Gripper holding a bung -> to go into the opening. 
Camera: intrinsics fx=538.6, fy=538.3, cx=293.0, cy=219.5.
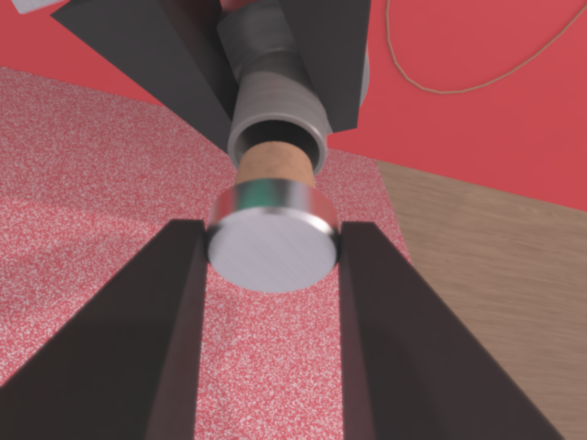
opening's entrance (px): [276, 154]
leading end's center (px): [275, 169]
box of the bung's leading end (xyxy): [239, 141, 311, 194]
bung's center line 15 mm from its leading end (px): [273, 218]
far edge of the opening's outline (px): [273, 184]
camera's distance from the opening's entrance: 12.4 cm
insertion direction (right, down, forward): [0.05, -0.74, 0.67]
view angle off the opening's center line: 41°
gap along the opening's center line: 3.2 mm
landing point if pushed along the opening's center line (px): [276, 160]
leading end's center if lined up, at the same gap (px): [275, 163]
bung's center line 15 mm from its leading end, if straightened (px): [270, 218]
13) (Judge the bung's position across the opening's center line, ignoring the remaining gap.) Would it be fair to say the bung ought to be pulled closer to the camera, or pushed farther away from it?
pulled
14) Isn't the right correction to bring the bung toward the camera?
Yes
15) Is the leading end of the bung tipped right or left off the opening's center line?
left
